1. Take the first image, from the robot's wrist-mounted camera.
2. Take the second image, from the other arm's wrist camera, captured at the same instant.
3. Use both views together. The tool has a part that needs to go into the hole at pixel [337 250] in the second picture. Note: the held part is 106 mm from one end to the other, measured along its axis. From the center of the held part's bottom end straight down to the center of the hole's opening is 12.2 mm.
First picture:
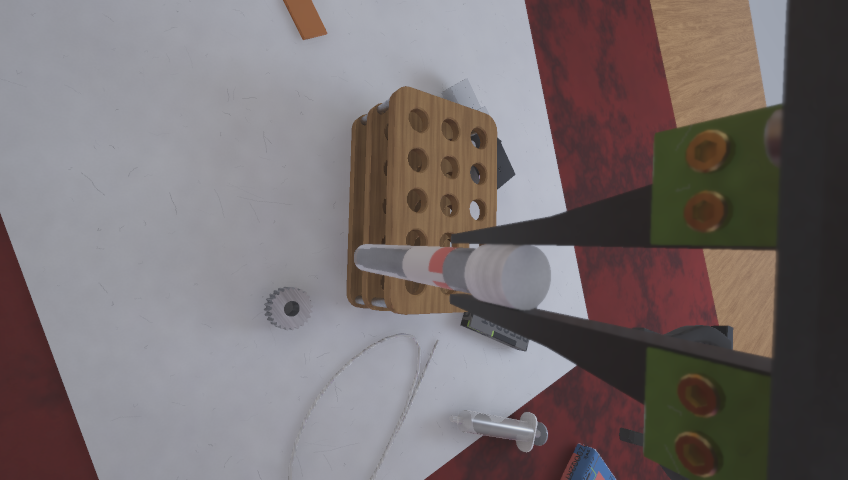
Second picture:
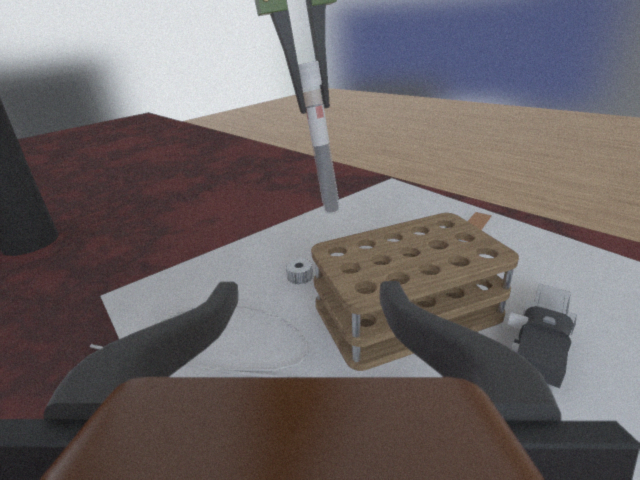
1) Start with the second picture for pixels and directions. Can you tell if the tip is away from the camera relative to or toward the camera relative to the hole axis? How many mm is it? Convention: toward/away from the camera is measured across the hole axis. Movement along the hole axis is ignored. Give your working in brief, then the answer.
The second picture: tip at [332, 210], hole at [337, 250]
The first picture: tip at [366, 257], hole at [416, 282]
Let g be the gap along the axis, d the offset away from the second picture's camera, and s the offset to the right in the second picture
s ≈ -2.3 mm
In the second picture it looks 30.5 mm out along the axis: 0.84 g + 0.54 d = 30.5
In the first picture it looks -23.3 mm out along the axis: 0.56 g - 0.78 d + 0.28 s = -23.3
Solving: g = 12.1 mm, d = 37.7 mm
Final answer: away, 37.7 mm
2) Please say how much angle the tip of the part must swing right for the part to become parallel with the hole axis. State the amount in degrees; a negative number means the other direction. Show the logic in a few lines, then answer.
Tip at [332, 210]
50 mm back along its center line: [321, 147]
If it were straight, that would be at [329, 147]
The difference has a component of 8.2 px left
At about 1.41 px/mm, that's 8.2 / 1.41 = 5.8 mm
Its rear end leans asin(5.8 / 50) = 7° that way, so its tip points right
Final answer: -7
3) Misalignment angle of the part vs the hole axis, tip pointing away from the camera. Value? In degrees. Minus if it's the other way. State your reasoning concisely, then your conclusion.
If it were straight, the part would be seen about 63° from end-on
It's seen about 68° from end-on
Its rear end leans 68 - 63 = 5° away from the camera, so its tip points toward the camera
Final answer: -5
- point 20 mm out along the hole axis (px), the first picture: [438, 283]
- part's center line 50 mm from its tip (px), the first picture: [415, 263]
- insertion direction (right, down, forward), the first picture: [-0.58, 0.04, 0.81]
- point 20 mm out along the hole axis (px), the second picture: [336, 225]
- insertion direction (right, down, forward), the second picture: [0.07, 0.86, 0.50]
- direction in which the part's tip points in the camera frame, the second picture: [0.18, 0.89, 0.42]
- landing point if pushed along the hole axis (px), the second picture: [332, 224]
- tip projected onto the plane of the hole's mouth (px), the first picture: [354, 258]
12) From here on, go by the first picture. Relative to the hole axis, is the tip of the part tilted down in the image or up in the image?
up
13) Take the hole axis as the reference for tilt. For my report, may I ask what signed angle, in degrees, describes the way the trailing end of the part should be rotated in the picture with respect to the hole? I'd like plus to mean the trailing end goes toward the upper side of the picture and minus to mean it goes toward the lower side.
+4°
